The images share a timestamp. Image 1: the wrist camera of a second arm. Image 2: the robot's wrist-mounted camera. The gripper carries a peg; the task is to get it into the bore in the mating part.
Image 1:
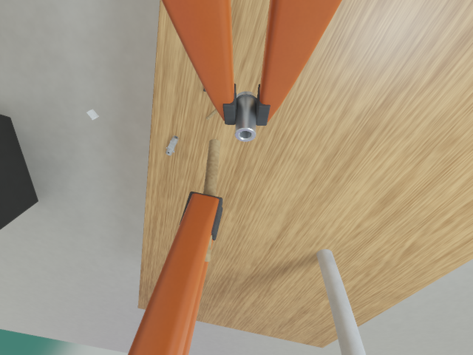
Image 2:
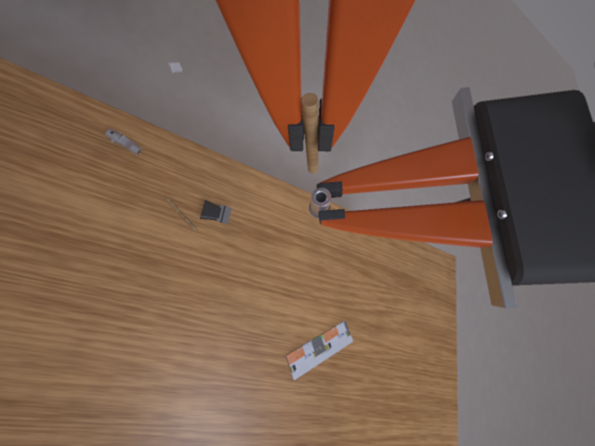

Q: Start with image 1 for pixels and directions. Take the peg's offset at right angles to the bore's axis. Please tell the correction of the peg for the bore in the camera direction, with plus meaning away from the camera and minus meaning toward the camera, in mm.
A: -5.3 mm
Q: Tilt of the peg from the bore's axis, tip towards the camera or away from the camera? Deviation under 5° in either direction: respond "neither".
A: neither
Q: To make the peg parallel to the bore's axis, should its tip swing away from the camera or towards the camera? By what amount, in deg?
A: Away, 2°
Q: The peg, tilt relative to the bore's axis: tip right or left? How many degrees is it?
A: Left, 1°
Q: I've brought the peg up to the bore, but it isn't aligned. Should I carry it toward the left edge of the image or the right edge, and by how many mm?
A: The right edge, 16.4 mm
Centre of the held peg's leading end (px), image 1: [214, 142]
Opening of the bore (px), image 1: [245, 135]
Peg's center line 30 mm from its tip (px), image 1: [209, 192]
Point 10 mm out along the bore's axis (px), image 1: [244, 150]
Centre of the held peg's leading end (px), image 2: [312, 169]
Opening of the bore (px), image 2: [321, 197]
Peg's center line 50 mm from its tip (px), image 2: [310, 118]
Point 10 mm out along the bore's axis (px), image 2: [321, 191]
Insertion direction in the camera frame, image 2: [0.05, 0.20, 0.98]
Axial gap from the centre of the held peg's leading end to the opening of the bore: 2.1 mm
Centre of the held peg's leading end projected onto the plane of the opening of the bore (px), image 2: [312, 170]
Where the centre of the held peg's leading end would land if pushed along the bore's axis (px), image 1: [215, 138]
